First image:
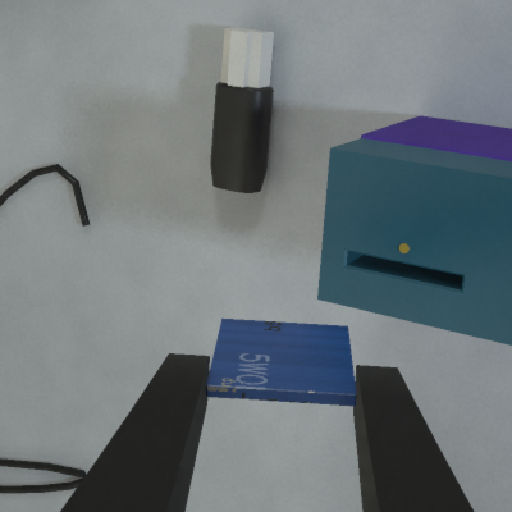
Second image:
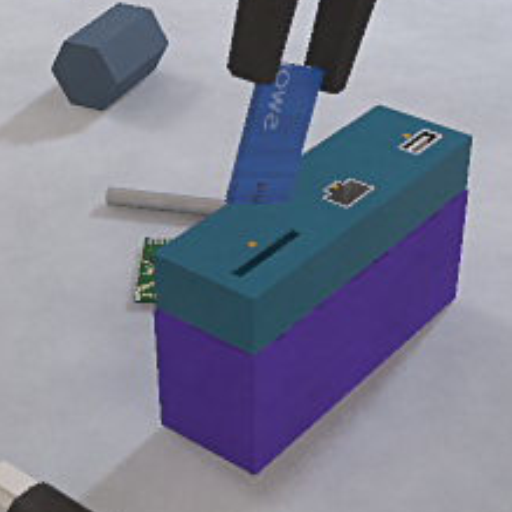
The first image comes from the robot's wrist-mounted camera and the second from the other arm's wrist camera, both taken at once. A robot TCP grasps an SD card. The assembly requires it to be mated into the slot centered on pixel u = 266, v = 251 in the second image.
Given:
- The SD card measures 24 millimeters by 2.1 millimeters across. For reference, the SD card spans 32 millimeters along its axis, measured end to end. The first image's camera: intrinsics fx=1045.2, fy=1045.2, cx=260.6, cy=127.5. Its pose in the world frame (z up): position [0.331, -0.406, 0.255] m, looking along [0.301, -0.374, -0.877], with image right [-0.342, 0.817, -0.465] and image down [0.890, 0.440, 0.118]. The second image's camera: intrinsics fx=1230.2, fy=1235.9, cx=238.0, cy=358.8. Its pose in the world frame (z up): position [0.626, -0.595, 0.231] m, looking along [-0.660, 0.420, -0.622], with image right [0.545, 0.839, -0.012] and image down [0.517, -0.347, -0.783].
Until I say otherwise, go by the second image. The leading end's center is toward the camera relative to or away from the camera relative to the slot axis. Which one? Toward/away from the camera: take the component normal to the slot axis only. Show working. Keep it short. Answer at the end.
The second image: leading end at (257, 202), slot at (266, 251)
The first image: leading end at (284, 327), slot at (402, 270)
Let g be the gap along the axis, d the offset away from the second image's camera, and s the offset to the right in the second image
s ≈ -2.2 mm
In the second image it looks 11.2 mm out along the axis: 0.83 g + 0.55 d = 11.2
In the first image it looks 24.5 mm out along the axis: 0.42 g - 0.9 d + 0.09 s = 24.5
Solving: g = 24.2 mm, d = -16.2 mm
Final answer: Toward
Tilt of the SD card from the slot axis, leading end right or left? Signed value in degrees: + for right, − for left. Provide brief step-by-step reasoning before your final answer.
Leading end at (257, 202)
30 mm back along its center line: (291, 73)
If it were straight, that would be at (257, 82)
The difference has a component of 34.9 px right
At about 4.56 px/mm, that's 34.9 / 4.56 = 7.7 mm
Its tail end leans asin(7.7 / 30) = 15° that way, so its leading end points left
Final answer: -15
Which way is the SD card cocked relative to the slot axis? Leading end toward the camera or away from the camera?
Toward
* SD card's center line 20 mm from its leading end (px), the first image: (282, 367)
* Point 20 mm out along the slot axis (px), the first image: (365, 296)
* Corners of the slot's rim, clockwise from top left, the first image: (346, 251), (462, 276), (460, 290), (345, 265)
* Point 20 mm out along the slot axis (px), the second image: (266, 182)
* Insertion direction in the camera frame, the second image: [0.01, 0.78, 0.62]
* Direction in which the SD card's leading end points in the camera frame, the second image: [-0.25, 0.92, 0.30]
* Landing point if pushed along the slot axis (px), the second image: (257, 288)
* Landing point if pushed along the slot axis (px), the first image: (335, 294)
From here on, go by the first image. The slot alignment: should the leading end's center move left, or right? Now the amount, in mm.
14.7 mm right
